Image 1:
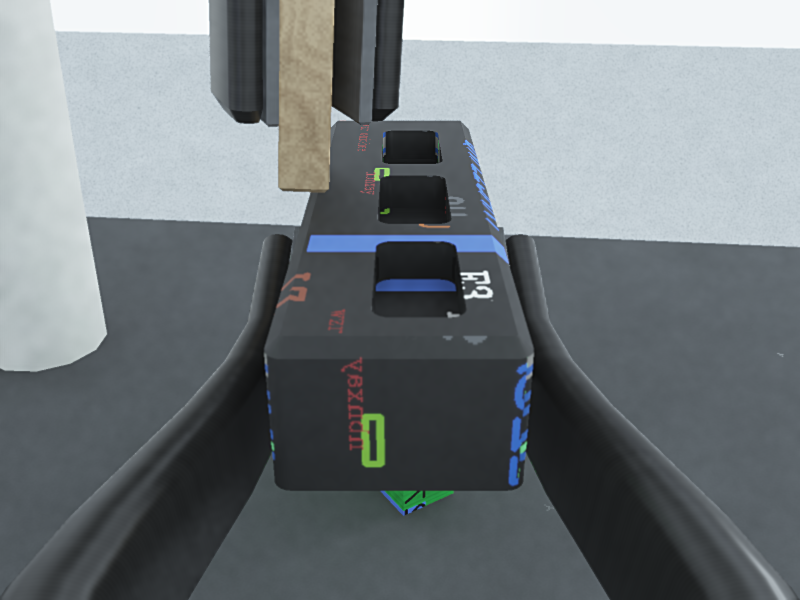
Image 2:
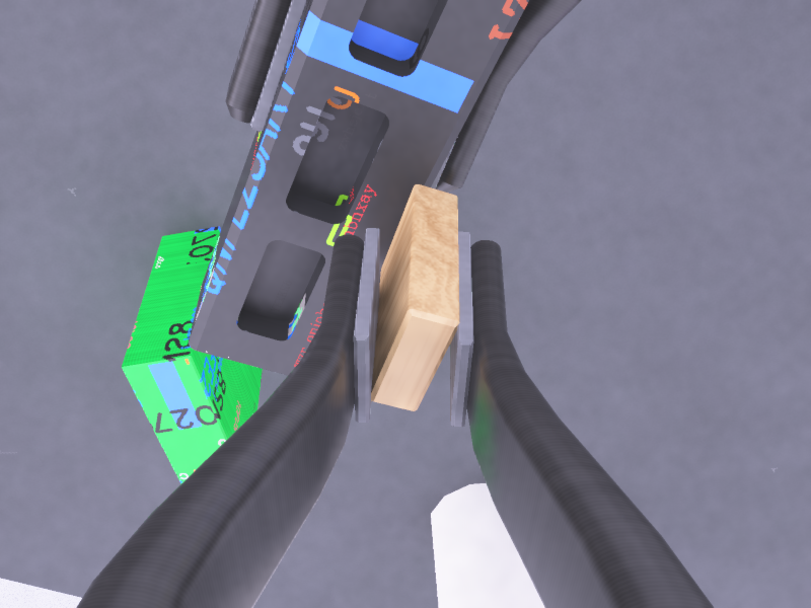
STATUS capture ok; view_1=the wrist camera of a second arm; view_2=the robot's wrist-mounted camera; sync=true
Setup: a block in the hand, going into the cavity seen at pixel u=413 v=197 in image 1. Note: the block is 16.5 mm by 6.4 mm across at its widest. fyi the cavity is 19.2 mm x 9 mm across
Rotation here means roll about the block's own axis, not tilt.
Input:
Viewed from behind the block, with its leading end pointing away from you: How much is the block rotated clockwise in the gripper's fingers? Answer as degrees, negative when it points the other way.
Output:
16.5
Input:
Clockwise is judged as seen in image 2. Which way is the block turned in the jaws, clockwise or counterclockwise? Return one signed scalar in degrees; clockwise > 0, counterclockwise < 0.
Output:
16.5
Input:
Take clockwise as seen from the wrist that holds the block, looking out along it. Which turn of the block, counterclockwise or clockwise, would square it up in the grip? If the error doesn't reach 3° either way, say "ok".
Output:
counterclockwise
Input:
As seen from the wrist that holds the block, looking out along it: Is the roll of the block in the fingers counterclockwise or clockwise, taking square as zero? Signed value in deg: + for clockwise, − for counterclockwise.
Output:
16.5
